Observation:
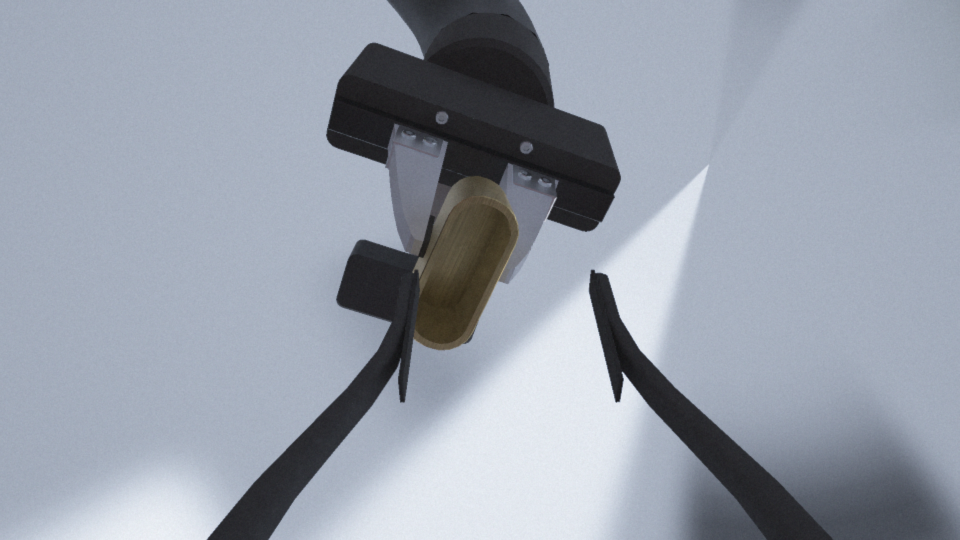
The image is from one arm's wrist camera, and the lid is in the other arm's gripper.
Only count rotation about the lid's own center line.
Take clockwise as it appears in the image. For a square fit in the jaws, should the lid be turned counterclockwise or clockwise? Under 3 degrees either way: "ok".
Counterclockwise

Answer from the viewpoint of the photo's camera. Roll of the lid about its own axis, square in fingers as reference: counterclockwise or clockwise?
Clockwise
